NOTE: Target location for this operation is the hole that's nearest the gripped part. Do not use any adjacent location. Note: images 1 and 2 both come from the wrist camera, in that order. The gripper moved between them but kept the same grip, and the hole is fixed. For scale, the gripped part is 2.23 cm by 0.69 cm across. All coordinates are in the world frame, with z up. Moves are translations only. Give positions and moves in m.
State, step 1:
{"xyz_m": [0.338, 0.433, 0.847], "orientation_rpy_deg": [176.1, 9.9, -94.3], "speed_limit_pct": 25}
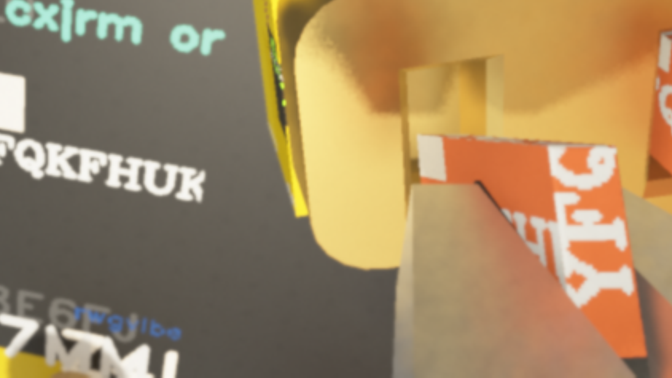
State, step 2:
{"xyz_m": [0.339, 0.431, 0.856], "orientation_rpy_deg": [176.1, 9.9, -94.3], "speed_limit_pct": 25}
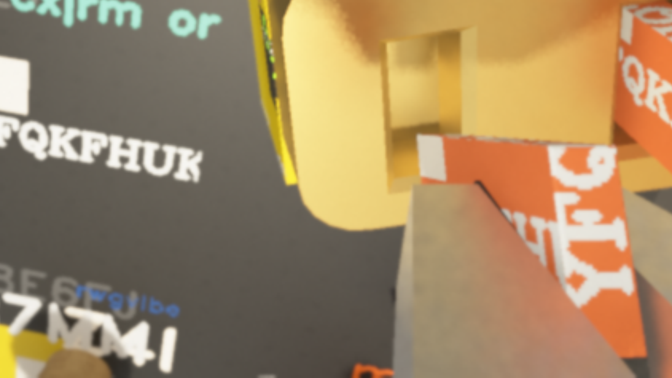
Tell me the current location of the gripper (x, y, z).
[0.339, 0.431, 0.856]
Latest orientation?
[176.1, 9.9, -94.3]
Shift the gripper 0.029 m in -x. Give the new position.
[0.310, 0.431, 0.856]
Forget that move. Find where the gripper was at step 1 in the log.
[0.338, 0.433, 0.847]
